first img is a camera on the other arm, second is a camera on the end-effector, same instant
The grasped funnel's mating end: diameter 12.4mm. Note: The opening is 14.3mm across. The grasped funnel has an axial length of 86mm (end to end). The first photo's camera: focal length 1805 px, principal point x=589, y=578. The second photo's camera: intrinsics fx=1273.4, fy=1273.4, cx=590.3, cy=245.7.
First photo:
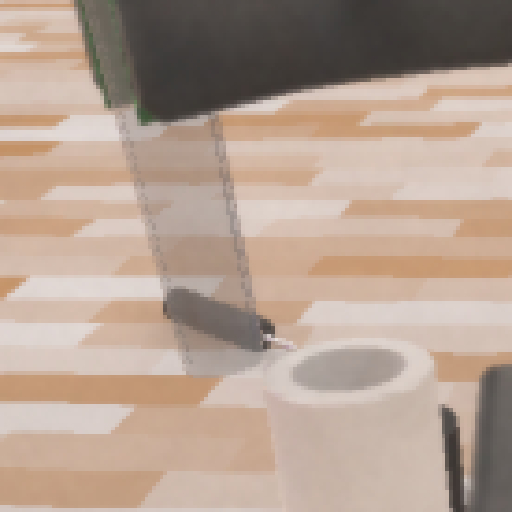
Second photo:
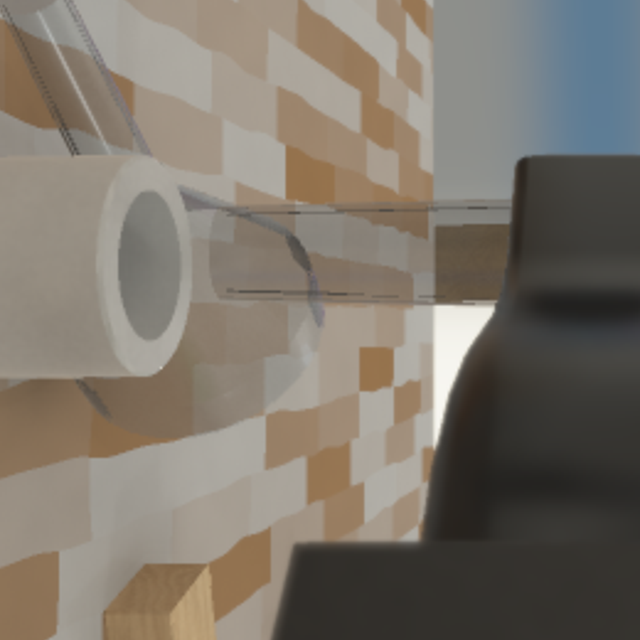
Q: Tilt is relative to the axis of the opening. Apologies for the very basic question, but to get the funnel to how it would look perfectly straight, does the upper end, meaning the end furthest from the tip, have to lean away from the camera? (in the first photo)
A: No
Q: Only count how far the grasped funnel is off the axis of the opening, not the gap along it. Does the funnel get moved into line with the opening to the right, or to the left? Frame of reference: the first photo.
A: right
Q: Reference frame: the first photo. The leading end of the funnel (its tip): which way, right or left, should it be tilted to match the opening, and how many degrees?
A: Left, 3.7°
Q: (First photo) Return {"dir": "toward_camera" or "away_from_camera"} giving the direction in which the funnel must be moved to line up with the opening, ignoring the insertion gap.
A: {"dir": "toward_camera"}
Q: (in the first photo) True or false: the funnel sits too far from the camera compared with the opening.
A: True
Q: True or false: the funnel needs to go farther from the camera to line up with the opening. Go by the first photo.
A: False
